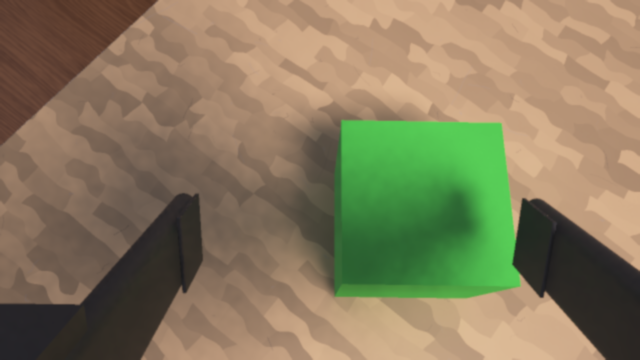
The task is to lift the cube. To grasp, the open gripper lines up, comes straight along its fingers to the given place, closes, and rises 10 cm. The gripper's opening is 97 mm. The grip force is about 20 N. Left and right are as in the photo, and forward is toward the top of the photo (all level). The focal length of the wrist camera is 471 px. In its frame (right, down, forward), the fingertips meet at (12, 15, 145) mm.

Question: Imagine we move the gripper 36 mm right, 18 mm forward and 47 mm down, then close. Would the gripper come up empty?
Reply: No.

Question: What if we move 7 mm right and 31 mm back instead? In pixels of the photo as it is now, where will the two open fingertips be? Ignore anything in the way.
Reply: (215, 334) and (553, 338)

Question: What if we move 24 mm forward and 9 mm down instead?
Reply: (212, 164) and (496, 169)

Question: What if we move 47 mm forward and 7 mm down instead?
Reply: (216, 100) and (491, 104)

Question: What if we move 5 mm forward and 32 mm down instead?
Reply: (222, 231) and (479, 235)
